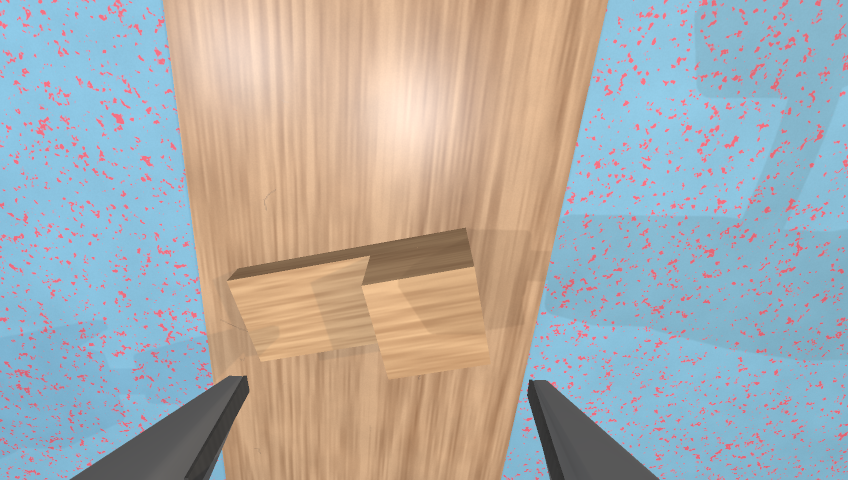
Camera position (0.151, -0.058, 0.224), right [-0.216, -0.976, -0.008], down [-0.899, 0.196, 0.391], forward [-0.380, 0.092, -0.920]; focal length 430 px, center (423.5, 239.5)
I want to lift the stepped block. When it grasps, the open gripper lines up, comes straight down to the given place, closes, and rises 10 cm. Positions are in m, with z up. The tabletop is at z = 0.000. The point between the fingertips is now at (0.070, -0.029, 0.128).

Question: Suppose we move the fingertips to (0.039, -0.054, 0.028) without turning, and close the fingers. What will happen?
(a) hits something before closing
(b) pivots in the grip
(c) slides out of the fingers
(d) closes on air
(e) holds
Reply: a
